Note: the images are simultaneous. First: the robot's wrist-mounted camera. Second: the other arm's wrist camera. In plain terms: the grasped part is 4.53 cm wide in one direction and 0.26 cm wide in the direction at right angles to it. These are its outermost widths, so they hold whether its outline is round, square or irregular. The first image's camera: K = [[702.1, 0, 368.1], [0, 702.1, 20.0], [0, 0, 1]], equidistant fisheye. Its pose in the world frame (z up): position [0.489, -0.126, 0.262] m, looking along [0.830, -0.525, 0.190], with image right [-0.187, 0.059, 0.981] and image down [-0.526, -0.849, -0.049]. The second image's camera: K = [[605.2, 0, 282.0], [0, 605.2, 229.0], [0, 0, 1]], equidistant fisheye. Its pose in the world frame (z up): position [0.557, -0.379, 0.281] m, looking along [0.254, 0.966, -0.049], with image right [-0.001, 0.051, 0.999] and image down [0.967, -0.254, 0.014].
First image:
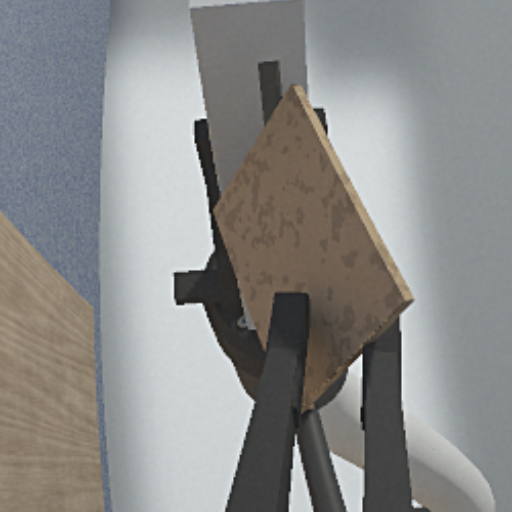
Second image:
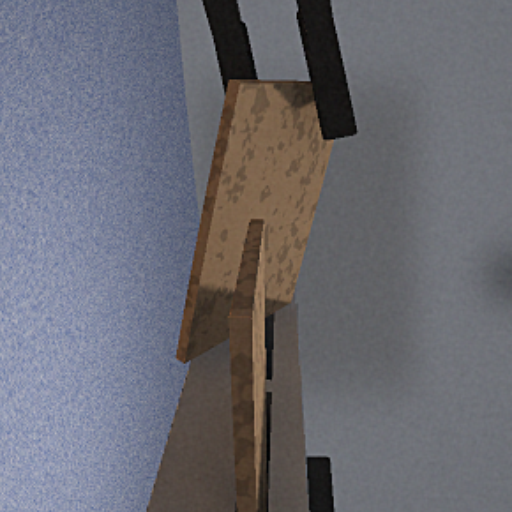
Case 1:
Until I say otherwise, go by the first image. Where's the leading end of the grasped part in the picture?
(253, 151)
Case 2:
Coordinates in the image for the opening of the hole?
(275, 139)
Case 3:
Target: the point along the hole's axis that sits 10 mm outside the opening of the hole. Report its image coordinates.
(279, 166)
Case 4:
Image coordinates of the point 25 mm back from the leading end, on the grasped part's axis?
(286, 229)
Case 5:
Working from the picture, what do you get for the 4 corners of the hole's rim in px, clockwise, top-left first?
(257, 62), (279, 60), (291, 203), (273, 205)
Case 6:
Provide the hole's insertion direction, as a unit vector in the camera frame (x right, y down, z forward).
[-0.19, -0.53, 0.83]
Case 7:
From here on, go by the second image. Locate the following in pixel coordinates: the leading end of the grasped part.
(239, 328)
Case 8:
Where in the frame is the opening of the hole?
(263, 333)
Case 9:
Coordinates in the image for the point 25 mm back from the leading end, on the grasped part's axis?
(261, 235)
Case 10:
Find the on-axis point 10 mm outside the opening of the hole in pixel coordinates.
(263, 295)
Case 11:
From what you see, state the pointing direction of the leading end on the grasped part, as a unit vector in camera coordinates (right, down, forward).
[-0.22, 0.91, 0.35]
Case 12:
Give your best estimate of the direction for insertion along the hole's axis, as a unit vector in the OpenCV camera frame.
[0.00, 0.97, 0.25]
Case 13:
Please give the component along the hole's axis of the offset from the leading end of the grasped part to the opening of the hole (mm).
2.0
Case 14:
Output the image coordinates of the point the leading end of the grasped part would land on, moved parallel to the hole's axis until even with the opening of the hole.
(239, 335)
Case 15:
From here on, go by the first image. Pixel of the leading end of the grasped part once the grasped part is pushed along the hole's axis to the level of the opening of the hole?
(253, 145)
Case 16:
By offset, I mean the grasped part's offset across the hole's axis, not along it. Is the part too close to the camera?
No.
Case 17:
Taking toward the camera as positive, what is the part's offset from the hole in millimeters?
-1.5 mm
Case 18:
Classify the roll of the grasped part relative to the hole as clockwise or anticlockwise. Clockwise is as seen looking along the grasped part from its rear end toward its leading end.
clockwise
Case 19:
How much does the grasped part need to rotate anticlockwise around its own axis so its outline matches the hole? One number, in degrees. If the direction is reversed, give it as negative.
31
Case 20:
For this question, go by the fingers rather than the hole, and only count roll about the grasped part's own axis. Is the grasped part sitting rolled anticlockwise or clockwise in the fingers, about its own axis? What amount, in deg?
34° clockwise
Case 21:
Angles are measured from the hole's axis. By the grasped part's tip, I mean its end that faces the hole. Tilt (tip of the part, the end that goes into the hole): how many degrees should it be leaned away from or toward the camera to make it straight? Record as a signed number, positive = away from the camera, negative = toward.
6°
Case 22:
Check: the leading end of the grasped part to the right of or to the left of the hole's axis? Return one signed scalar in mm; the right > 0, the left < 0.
-5.8
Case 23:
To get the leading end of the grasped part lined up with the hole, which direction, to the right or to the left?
right
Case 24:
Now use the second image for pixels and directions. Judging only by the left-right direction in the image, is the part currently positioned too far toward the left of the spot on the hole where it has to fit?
Yes
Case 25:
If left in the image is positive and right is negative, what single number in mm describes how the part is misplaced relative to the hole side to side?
+5.9 mm
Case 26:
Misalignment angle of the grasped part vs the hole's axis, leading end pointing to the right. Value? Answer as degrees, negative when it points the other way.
-13
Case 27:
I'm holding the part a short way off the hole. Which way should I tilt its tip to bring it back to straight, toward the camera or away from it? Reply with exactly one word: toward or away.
toward
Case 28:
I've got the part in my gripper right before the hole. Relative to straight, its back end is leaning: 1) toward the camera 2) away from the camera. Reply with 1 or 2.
1
